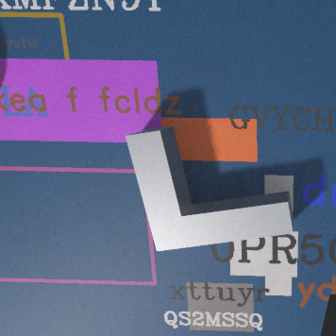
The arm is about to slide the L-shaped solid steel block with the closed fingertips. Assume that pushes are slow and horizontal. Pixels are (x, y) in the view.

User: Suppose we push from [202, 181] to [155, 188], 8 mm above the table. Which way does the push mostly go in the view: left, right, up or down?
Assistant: left

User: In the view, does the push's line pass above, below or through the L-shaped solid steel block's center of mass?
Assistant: Above it

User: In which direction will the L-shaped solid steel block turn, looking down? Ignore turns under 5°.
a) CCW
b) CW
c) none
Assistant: a
